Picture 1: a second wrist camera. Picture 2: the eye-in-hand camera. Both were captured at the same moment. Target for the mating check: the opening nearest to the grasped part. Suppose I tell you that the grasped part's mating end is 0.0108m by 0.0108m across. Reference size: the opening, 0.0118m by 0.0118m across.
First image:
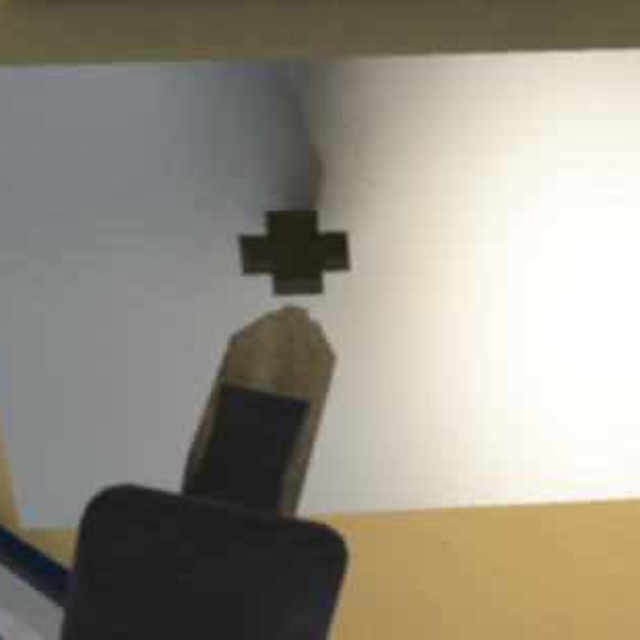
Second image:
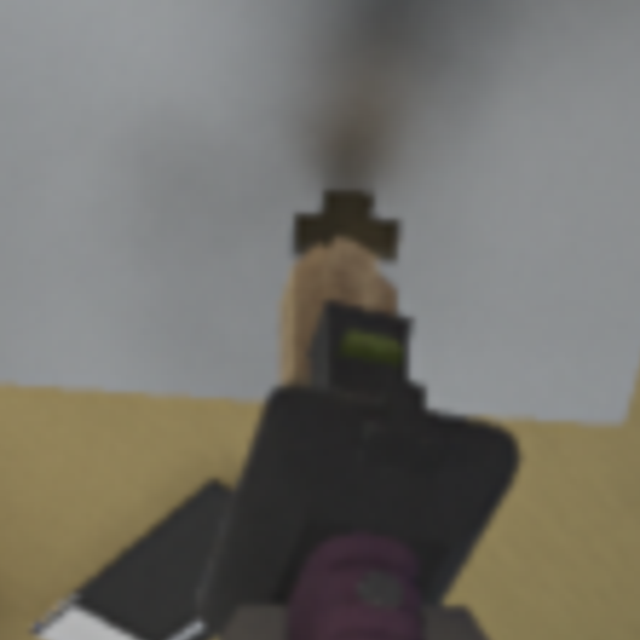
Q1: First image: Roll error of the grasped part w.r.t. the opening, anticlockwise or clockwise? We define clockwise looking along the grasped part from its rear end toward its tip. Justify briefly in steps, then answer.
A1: Across its tip, its midline runs from [269, 319] to [316, 329]
Matched to the opening, that would run from [269, 323] to [316, 324]
So it's rolled about 15° clockwise
Final answer: clockwise
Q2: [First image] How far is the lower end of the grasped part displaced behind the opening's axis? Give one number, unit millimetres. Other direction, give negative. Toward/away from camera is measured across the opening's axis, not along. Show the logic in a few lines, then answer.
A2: The first image: tip at [292, 324], opening at [294, 253]
The second image: tip at [337, 258], opening at [345, 237]
Let g be the gap along the axis, d the offset away from the first image's camera, and s the offset to the right in the first image
s ≈ 1.1 mm
In the first image it looks 7.1 mm out along the axis: 0.64 g + 0.77 d = 7.1
In the second image it looks 2.2 mm out along the axis: 0.57 g - 0.81 d - 0.14 s = 2.2
Solving: g = 7.9 mm, d = 2.7 mm
Final answer: +2.7
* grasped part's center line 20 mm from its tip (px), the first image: [246, 472]
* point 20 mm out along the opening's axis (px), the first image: [269, 388]
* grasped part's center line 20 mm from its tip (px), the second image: [342, 389]
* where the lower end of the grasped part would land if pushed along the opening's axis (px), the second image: [342, 215]
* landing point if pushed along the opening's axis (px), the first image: [301, 273]
